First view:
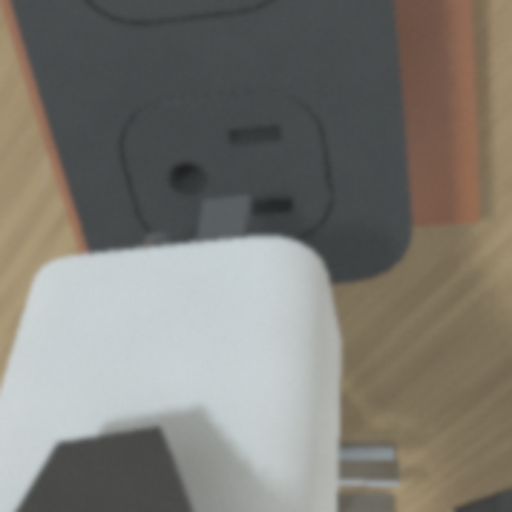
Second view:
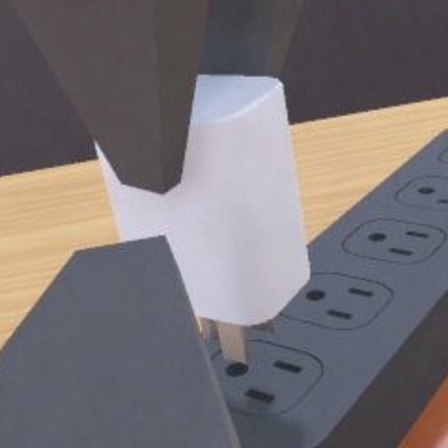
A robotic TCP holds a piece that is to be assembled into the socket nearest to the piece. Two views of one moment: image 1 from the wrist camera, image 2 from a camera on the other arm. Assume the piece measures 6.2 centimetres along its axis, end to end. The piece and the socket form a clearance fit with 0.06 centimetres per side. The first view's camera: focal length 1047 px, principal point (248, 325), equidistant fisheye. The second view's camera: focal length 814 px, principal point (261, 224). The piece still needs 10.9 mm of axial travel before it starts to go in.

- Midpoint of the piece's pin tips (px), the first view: (201, 238)
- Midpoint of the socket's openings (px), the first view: (227, 175)
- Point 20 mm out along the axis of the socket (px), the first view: (216, 262)
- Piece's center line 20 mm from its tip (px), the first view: (184, 343)
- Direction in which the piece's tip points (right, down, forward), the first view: [0.08, -0.72, 0.69]
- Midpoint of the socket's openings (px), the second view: (256, 375)
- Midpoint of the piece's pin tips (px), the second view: (233, 340)
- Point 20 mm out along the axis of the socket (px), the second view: (247, 305)
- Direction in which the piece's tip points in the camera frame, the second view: [0.15, 0.88, 0.45]
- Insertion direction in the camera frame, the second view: [0.10, 0.90, 0.42]
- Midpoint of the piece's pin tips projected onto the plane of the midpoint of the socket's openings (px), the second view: (238, 378)
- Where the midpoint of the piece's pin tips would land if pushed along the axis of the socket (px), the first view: (207, 192)

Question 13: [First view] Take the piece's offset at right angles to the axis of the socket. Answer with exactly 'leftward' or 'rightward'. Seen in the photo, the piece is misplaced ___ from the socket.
leftward

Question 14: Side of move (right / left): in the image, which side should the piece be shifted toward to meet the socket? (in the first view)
Right

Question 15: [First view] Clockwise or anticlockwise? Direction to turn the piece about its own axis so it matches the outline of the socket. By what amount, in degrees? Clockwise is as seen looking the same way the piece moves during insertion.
2° clockwise

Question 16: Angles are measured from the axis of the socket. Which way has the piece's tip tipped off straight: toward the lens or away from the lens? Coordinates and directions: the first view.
Toward the lens, by 3°.

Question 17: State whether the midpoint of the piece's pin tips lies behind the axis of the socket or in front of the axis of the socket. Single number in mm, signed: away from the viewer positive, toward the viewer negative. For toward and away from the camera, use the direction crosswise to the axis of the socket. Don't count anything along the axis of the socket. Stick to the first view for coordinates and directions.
3.6

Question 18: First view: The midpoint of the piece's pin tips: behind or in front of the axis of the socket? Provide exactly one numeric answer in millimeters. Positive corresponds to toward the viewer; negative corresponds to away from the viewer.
-3.6
